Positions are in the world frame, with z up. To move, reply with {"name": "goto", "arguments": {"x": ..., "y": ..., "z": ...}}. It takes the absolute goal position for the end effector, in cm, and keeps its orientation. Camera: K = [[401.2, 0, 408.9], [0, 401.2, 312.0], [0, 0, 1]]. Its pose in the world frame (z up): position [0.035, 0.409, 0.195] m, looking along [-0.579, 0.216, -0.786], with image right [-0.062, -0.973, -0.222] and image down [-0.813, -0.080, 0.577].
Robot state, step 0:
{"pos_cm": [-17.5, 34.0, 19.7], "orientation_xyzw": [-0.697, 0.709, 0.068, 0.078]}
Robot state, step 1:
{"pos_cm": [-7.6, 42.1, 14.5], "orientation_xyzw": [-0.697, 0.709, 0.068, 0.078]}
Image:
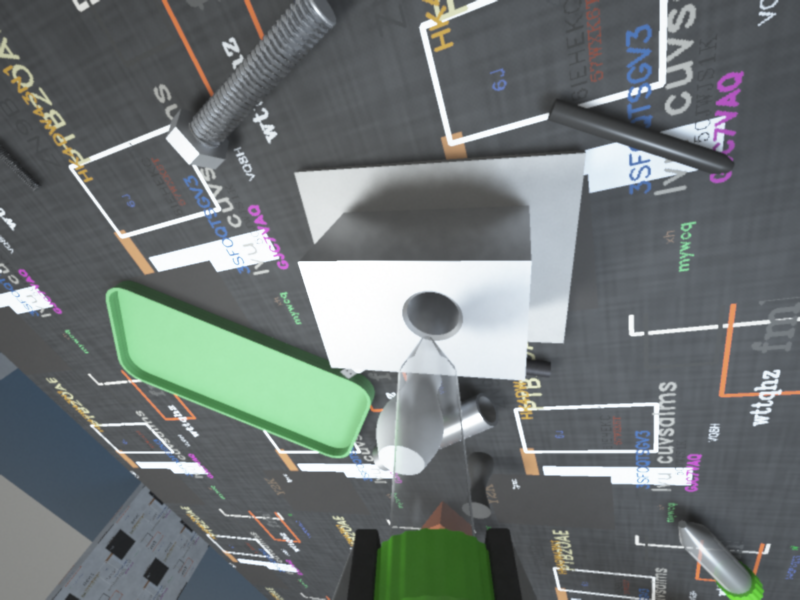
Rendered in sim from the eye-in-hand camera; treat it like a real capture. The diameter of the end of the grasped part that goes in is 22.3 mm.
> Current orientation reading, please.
[-0.697, 0.709, 0.068, 0.078]

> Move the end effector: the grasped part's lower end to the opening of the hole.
{"name": "goto", "arguments": {"x": -7.1, "y": 42.1, "z": 13.4}}

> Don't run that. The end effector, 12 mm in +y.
{"name": "goto", "arguments": {"x": -7.6, "y": 43.3, "z": 14.5}}
